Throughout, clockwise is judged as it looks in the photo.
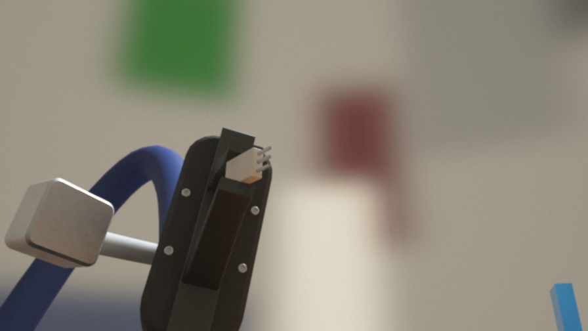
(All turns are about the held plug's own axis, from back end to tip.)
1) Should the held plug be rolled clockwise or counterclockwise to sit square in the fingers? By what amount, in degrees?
Clockwise, 10°
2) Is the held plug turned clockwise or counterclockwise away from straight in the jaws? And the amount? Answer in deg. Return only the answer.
Counterclockwise, 10°
